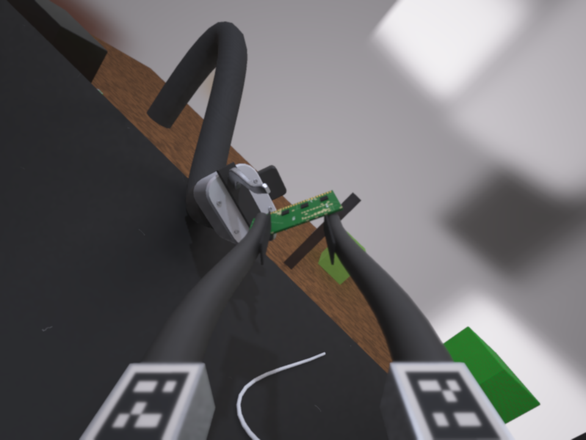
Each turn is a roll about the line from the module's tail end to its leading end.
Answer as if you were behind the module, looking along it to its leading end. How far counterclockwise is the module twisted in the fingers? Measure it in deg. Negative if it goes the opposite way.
21
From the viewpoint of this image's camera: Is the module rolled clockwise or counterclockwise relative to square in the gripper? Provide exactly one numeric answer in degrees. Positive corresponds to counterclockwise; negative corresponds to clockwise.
21
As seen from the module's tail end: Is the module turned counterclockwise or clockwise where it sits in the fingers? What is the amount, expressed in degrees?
21° counterclockwise
